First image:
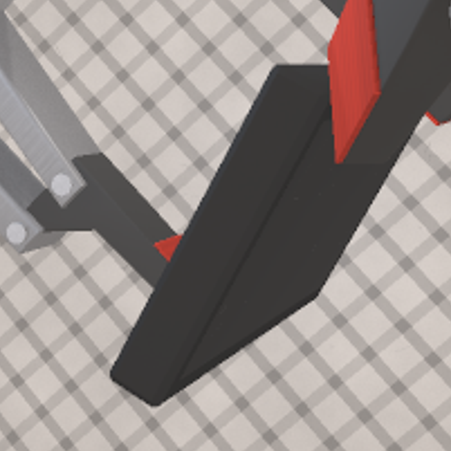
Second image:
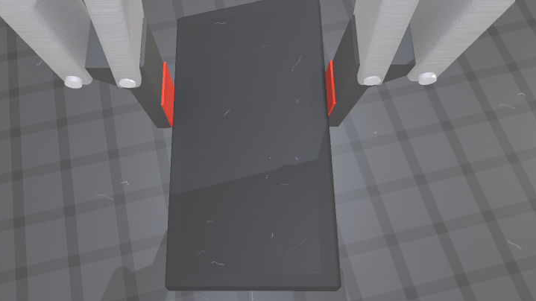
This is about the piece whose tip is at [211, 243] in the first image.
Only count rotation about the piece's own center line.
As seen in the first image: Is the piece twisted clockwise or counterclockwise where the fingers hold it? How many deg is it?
Counterclockwise, 17°
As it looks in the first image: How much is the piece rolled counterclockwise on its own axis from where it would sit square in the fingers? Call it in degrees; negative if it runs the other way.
+17
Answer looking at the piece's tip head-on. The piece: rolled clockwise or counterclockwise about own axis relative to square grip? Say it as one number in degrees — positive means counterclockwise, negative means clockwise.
+17
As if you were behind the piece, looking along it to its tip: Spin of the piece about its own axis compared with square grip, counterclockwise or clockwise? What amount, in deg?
Clockwise, 17°
